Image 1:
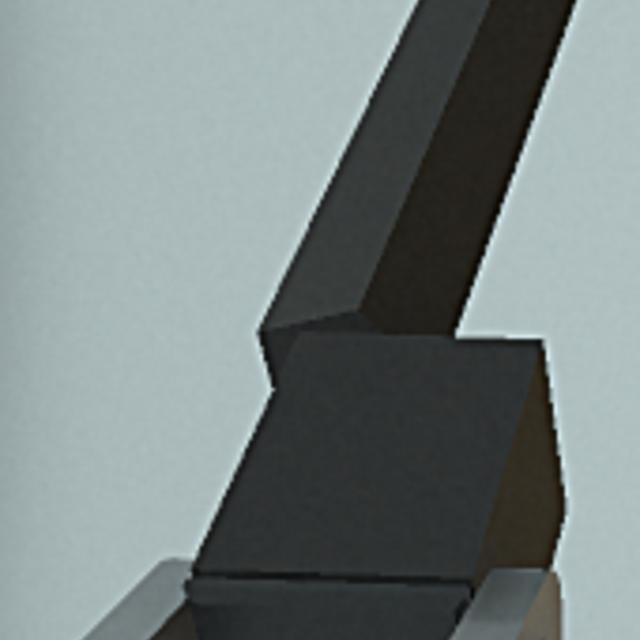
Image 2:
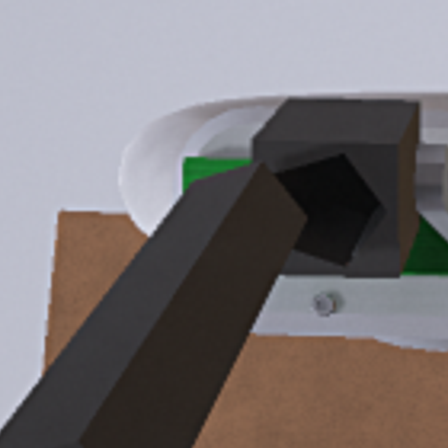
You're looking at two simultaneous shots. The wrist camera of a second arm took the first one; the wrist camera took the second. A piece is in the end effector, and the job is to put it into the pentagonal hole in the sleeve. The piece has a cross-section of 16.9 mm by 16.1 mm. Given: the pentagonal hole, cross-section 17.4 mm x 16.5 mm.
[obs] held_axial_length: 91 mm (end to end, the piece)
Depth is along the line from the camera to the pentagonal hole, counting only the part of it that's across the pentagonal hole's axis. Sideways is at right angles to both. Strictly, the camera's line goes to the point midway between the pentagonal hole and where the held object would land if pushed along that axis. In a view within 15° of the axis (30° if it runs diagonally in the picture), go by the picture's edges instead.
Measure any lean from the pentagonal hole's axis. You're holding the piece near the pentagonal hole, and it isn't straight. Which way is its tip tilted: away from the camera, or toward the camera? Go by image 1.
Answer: away

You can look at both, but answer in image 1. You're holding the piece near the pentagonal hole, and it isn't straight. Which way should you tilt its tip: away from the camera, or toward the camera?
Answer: toward

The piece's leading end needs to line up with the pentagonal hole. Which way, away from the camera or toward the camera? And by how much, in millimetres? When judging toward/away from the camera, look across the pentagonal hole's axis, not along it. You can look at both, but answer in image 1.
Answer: toward, 4.8 mm

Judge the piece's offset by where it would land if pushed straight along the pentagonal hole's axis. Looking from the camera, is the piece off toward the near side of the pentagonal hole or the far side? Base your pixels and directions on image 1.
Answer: Far side
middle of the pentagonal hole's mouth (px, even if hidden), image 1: (438, 423)
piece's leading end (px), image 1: (344, 377)
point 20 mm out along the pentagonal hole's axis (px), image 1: (485, 287)
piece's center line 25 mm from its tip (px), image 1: (412, 214)
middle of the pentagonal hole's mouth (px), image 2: (325, 210)
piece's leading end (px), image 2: (245, 217)
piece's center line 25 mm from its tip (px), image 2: (208, 277)
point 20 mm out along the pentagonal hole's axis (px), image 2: (302, 250)
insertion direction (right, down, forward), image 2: [0.02, -0.28, 0.96]
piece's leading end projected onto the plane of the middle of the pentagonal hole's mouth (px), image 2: (254, 204)
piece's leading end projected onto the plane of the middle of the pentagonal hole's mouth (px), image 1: (324, 424)

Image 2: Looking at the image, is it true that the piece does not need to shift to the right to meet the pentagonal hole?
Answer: No
